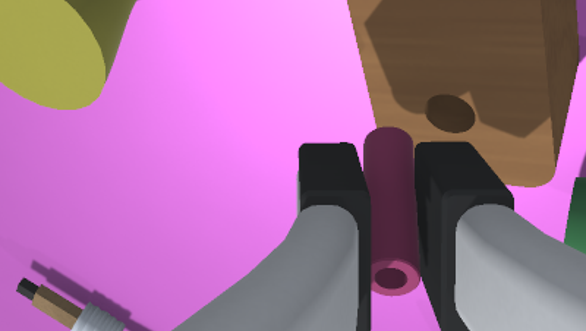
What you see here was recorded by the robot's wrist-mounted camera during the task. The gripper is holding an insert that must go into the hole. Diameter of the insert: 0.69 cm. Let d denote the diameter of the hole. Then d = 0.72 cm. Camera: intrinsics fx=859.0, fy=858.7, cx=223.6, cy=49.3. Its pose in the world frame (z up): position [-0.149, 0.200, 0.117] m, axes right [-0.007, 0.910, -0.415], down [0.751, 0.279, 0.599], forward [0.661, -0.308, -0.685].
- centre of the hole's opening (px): [449, 114]
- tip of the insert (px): [388, 145]
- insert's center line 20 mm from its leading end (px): [390, 256]
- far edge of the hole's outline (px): [442, 130]
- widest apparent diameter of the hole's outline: 53 px
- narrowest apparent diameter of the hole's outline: 37 px
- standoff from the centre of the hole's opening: 7.4 mm
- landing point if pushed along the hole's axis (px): [402, 110]
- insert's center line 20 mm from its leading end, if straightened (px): [342, 253]
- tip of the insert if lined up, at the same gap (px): [436, 149]
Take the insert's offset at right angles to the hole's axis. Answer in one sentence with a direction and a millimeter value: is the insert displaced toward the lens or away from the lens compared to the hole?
It is displaced 2.7 mm away from the lens.
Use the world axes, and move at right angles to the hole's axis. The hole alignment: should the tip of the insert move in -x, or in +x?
-x
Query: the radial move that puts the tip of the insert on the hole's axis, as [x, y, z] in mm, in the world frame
[-2.1, 6.5, 0.0]
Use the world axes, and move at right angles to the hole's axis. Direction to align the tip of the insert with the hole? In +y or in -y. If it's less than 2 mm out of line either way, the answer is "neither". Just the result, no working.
+y
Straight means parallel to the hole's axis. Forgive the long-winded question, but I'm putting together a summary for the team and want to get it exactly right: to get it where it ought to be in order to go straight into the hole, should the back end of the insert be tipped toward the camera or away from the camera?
Away
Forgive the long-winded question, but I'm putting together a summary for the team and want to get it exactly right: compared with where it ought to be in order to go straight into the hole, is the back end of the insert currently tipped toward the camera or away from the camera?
Toward
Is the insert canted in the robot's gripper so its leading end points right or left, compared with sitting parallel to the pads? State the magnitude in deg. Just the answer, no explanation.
right, 5 degrees
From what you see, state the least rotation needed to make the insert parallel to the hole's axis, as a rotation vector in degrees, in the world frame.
[16, 5, 0]
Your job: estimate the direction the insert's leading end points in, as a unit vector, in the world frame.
[0.09, -0.28, -0.96]
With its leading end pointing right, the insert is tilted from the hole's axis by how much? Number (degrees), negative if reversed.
-16
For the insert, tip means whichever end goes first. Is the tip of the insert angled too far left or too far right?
Too far left
